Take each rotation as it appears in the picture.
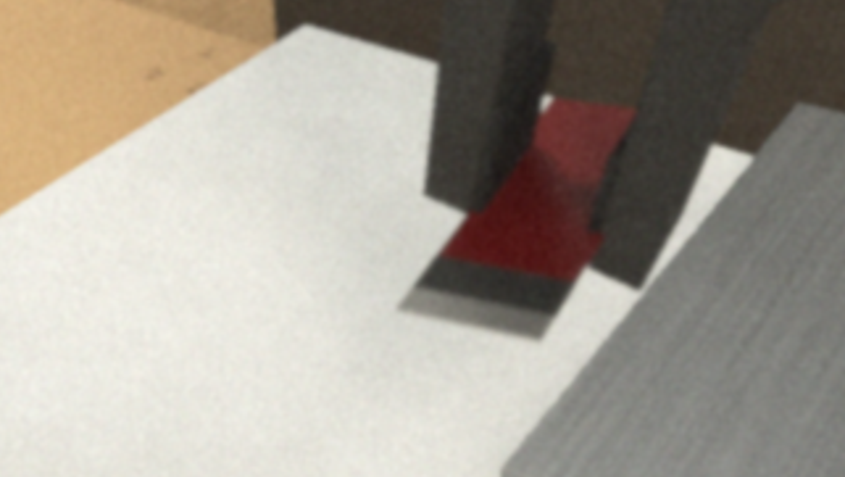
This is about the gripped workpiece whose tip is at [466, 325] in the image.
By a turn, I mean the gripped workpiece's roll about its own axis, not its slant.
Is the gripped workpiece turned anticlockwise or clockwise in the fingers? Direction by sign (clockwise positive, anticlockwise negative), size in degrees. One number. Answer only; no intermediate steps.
-18
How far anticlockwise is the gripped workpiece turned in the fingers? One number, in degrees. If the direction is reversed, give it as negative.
18
